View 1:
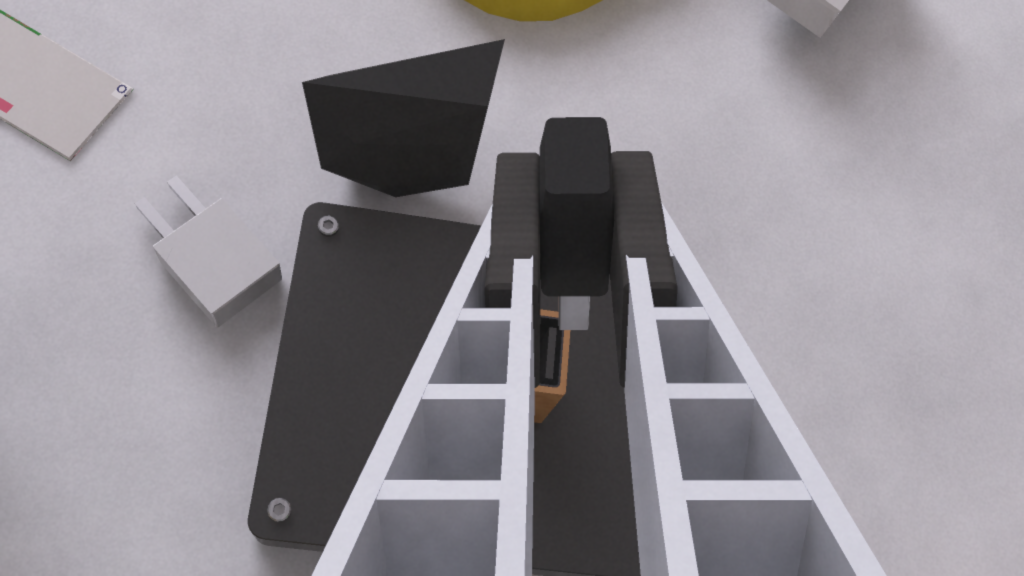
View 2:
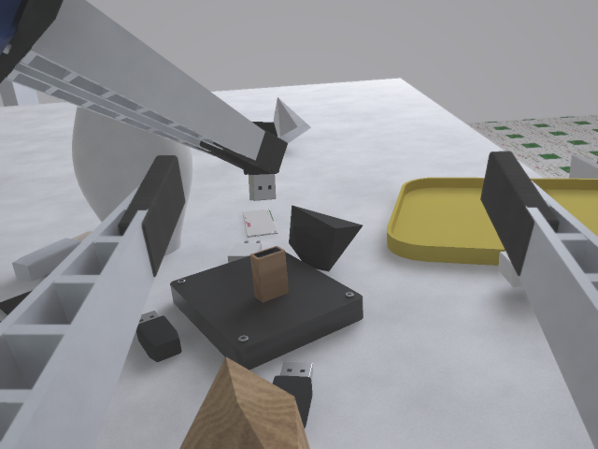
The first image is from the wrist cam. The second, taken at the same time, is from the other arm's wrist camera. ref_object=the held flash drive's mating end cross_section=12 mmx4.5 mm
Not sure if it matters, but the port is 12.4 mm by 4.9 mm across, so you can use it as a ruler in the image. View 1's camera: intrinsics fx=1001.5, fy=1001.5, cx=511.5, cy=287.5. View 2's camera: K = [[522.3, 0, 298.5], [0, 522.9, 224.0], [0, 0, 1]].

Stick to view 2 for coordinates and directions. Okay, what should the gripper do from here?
Swing the held flash drive's top 3° left and 15° towards the camera, pivoting on its bottom. Twist it 4° clockwise, as seen from its top. Move the held flash drive 1.1 mm towards the camera. Then guide it straight in.
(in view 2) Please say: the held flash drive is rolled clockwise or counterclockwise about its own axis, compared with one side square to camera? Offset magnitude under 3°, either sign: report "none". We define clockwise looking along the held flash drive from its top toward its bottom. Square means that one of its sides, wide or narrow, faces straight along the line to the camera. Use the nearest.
Counterclockwise
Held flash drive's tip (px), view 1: (572, 296)
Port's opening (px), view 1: (547, 350)
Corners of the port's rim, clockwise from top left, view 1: (536, 316), (562, 320), (557, 386), (530, 382)
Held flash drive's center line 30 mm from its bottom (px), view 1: (576, 180)
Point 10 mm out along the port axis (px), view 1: (557, 334)
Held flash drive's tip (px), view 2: (262, 199)
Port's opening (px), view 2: (267, 252)
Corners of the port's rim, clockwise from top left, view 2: (253, 254), (276, 247), (281, 250), (258, 257)
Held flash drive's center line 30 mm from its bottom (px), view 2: (259, 134)
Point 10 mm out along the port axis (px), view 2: (265, 233)
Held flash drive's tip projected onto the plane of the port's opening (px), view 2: (268, 251)
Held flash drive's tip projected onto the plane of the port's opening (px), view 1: (542, 345)
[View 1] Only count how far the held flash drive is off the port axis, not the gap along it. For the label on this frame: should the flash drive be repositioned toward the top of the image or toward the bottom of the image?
Bottom
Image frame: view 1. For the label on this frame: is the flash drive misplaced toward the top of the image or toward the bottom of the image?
Top
